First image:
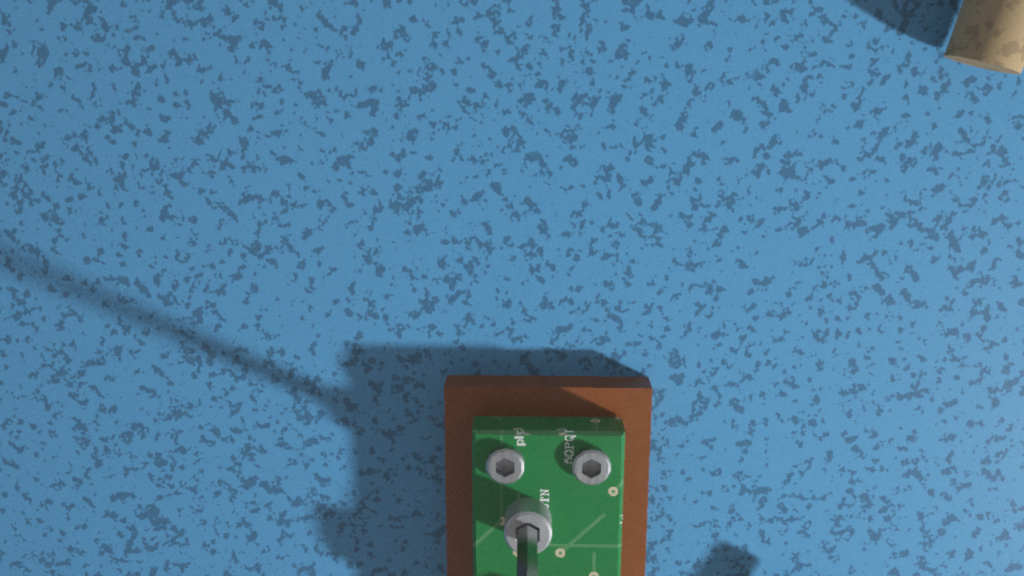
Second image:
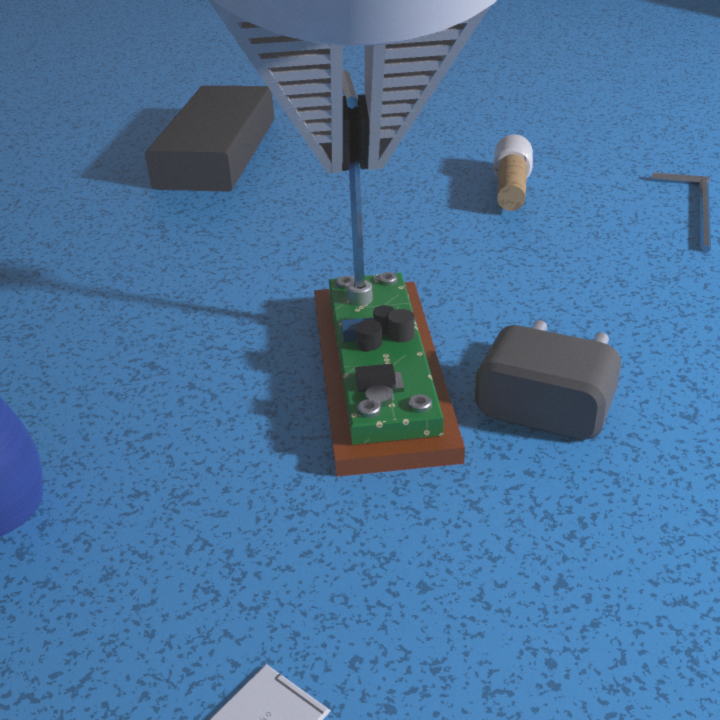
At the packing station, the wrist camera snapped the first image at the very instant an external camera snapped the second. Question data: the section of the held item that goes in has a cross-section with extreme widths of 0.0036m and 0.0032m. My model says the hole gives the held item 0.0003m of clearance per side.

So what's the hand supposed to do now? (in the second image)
It's lined up and straight, so slide it straight in.
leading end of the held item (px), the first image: (527, 534)
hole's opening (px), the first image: (527, 534)
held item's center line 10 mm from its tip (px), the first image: (527, 567)
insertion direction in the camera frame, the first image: [0.03, -0.24, 0.97]
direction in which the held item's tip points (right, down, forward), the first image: [0.03, -0.24, 0.97]
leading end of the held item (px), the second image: (359, 284)
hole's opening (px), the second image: (359, 285)
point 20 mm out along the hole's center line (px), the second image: (357, 229)
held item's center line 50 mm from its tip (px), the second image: (352, 135)
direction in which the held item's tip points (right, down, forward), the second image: [0.04, 0.81, 0.58]
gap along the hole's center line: 0.1 mm
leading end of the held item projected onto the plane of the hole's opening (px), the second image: (359, 285)
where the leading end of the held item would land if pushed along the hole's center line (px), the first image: (527, 534)
